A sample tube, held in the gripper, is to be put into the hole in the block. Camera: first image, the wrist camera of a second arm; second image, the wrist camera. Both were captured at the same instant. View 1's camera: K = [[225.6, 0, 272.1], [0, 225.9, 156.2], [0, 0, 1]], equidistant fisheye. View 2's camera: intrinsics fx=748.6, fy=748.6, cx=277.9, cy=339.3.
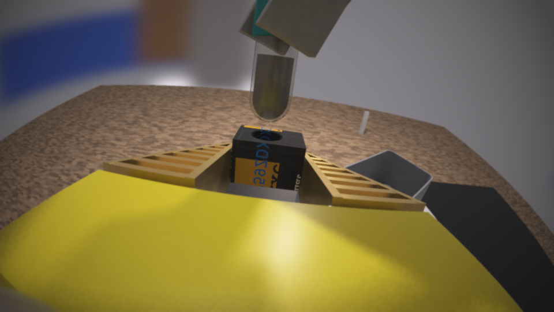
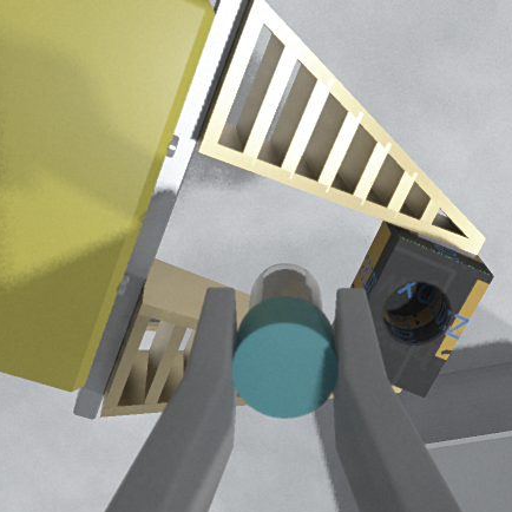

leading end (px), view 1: (267, 120)
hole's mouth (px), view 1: (266, 135)
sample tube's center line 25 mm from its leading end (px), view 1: (276, 49)
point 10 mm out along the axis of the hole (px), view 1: (269, 116)
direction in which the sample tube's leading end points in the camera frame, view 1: [-0.12, 0.91, 0.40]
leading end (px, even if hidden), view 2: (285, 286)
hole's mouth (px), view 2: (416, 314)
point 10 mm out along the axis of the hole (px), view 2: (423, 330)
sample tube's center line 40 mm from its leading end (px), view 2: (285, 370)
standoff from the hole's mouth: 16.4 mm
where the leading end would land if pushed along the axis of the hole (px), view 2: (286, 262)
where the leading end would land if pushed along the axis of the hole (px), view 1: (262, 163)

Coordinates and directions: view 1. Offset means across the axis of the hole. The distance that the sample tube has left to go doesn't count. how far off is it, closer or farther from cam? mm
closer, 33.5 mm

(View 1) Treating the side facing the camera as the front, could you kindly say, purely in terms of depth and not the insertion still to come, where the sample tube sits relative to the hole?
In front of it

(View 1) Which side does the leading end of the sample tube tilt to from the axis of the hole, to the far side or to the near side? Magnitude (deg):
0°

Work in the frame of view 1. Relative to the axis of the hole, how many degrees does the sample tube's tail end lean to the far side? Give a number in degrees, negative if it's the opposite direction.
0

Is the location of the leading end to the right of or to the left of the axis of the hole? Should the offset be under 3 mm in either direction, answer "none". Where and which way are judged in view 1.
none

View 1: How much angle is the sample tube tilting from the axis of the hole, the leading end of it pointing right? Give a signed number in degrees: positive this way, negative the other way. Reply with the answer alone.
0
